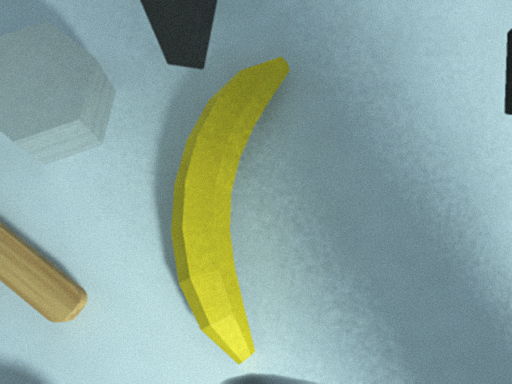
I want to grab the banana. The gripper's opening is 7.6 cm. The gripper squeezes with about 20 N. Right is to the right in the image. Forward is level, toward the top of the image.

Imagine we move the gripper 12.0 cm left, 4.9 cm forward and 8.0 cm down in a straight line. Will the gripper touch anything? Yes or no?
No
